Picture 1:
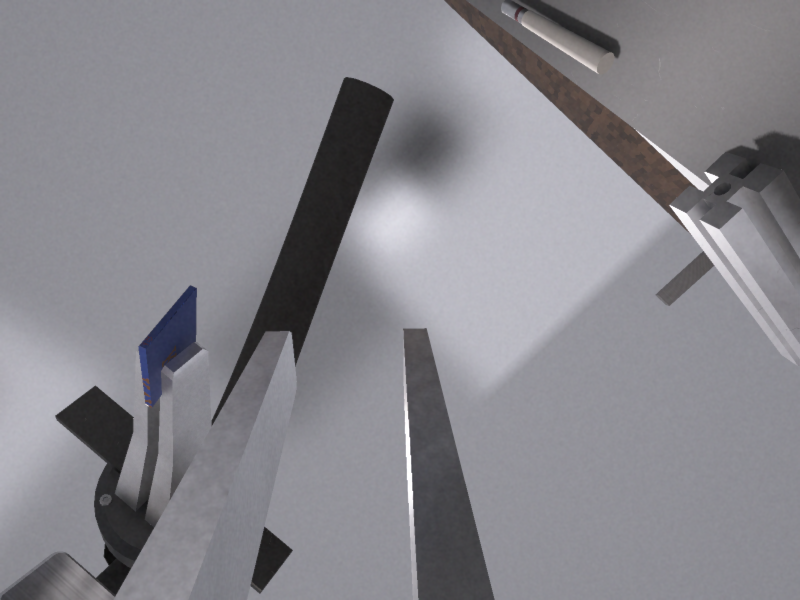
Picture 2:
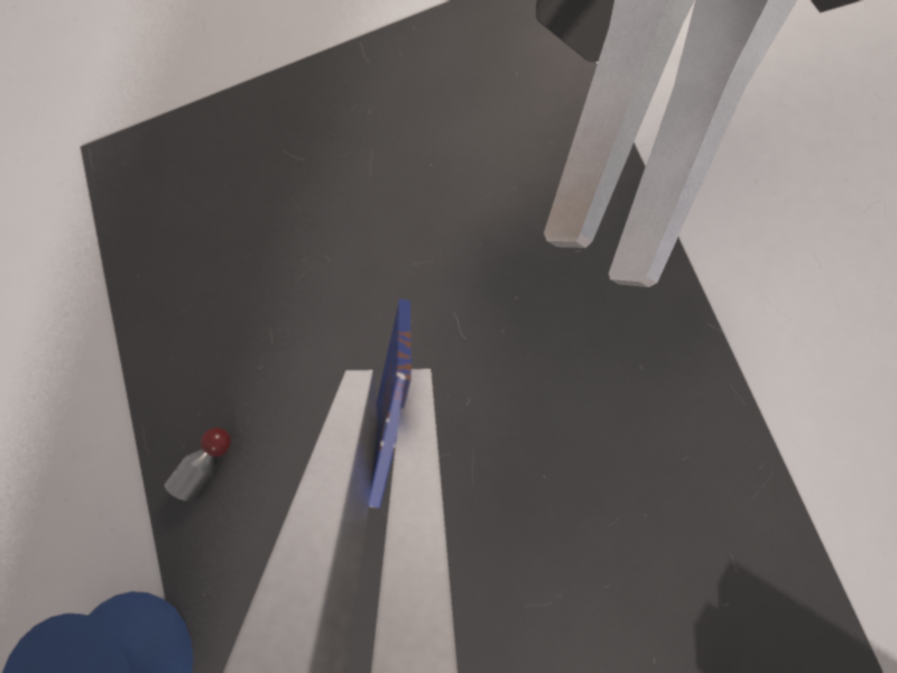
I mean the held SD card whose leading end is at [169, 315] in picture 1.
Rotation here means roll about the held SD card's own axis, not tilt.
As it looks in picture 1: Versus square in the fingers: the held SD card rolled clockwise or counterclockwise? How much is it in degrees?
counterclockwise, 14°
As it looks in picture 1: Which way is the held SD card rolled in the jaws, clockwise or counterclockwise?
counterclockwise
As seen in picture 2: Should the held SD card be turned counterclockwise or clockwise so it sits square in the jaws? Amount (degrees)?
counterclockwise, 14°
